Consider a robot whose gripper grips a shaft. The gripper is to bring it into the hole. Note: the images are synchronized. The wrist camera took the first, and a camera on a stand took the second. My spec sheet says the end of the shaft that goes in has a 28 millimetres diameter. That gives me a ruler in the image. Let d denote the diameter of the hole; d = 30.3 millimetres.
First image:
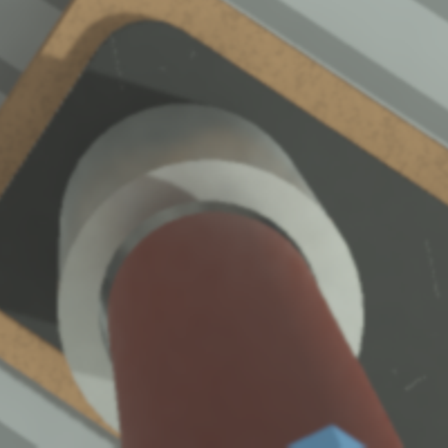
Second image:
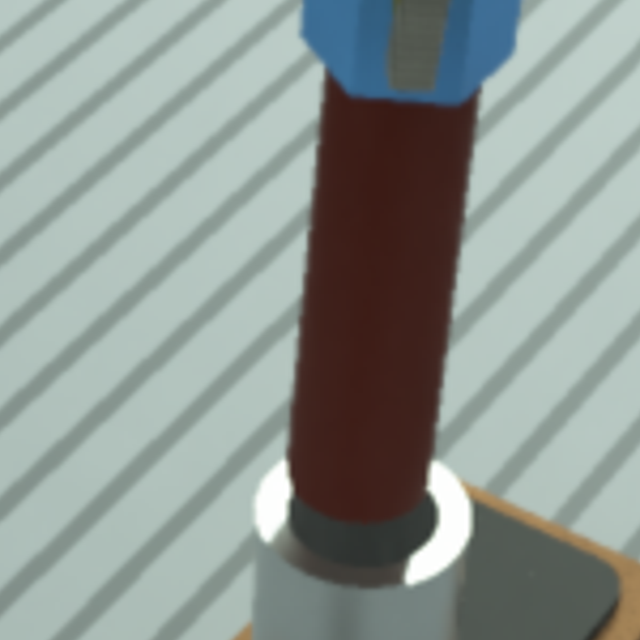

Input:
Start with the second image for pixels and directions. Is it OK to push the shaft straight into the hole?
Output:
Not yet. Swing the shaft's rear end 2° left, pivoting on its tip. Shift the shaft 1.6 mm right. Then guide it straight in.
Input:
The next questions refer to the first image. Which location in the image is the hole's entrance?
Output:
(209, 312)
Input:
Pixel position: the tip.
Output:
(213, 314)
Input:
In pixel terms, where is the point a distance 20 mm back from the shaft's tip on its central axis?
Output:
(227, 359)
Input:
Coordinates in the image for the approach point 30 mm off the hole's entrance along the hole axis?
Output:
(226, 370)
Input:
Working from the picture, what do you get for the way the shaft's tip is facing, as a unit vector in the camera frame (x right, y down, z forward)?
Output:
[0.04, -0.01, 1.00]
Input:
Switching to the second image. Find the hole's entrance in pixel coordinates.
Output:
(363, 512)
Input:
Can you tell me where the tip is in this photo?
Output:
(356, 480)
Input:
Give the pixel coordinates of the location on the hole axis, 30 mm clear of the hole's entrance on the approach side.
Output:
(371, 394)
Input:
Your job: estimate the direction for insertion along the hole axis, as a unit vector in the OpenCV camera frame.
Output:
[-0.04, 0.83, 0.56]
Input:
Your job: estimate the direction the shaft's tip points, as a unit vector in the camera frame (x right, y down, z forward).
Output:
[-0.08, 0.83, 0.55]
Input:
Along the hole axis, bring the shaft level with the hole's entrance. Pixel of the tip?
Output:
(354, 512)
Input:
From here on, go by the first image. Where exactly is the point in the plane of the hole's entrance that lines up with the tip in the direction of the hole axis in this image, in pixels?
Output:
(209, 300)
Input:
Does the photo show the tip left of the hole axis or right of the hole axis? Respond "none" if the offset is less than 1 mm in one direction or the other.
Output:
none
